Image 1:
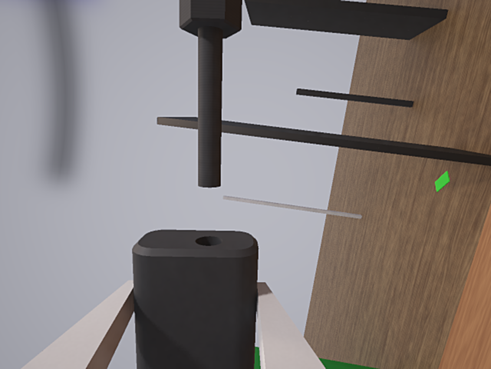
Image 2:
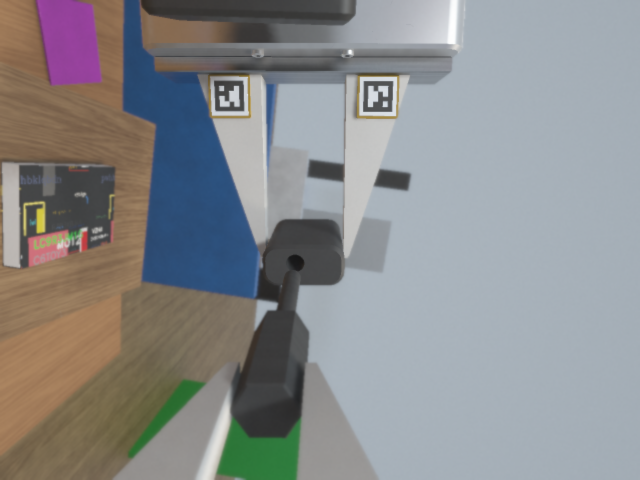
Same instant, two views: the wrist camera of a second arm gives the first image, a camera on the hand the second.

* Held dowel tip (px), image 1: (209, 185)
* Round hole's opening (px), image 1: (209, 240)
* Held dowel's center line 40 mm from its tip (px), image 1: (210, 27)
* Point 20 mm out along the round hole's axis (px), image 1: (209, 170)
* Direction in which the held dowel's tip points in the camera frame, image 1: [-0.03, 0.99, 0.17]
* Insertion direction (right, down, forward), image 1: [-0.03, 0.99, 0.17]
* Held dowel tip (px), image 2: (292, 277)
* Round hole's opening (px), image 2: (295, 263)
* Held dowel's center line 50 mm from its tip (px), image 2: (278, 352)
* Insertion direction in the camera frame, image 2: [0.01, -0.29, 0.96]
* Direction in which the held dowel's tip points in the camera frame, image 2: [0.01, -0.29, 0.96]
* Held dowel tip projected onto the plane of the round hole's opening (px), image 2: (295, 263)
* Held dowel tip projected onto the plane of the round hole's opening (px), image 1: (209, 240)
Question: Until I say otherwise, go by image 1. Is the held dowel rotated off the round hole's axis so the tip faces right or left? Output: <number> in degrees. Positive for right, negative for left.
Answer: 0.0
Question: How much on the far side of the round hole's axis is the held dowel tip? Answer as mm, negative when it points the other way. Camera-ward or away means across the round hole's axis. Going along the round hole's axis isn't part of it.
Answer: 0.0
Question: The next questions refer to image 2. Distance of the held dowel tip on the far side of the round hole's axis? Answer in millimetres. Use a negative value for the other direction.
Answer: 0.0
